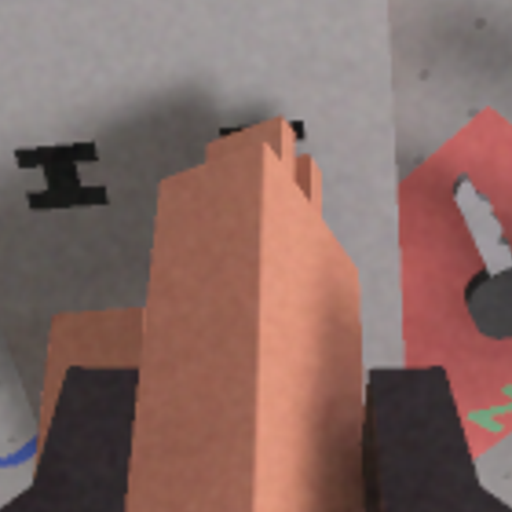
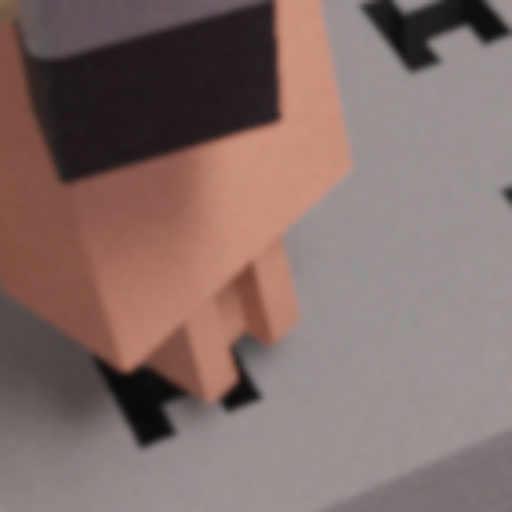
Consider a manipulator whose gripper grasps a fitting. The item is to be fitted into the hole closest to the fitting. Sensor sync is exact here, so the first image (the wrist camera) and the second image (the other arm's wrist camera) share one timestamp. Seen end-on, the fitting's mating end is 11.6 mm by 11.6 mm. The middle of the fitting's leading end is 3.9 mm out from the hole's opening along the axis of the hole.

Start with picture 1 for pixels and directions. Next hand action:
Swing the fitting's tail end 3° to the right and 4° nearer to the camera, pivoting on its tip. Twist it 22° clockwise, as seen from its tail end. Move the fitting 3.6 mm further from the camera. Then slide it straight in.
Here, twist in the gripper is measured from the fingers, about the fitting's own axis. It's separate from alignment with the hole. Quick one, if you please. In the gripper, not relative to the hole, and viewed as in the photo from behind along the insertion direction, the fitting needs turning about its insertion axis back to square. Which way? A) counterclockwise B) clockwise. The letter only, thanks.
B
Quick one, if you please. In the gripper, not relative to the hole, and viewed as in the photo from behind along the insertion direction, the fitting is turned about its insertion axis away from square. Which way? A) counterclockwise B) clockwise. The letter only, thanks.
A
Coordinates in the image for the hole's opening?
(265, 157)
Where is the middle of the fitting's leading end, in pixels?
(264, 155)
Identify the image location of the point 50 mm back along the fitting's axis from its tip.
(256, 464)
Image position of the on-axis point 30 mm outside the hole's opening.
(274, 309)
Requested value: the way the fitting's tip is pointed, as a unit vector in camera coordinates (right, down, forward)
[0.02, -0.64, 0.77]
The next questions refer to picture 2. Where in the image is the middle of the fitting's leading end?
(208, 334)
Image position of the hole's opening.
(176, 376)
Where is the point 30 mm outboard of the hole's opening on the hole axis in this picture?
(135, 141)
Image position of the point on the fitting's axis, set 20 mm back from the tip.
(164, 176)
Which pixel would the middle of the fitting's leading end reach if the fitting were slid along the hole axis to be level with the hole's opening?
(213, 362)
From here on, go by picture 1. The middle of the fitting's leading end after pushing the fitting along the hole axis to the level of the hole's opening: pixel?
(263, 137)
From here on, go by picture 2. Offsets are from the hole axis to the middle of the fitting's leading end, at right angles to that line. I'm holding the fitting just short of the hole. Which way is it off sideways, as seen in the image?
Right.
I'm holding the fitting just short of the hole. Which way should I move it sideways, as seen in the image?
Left.
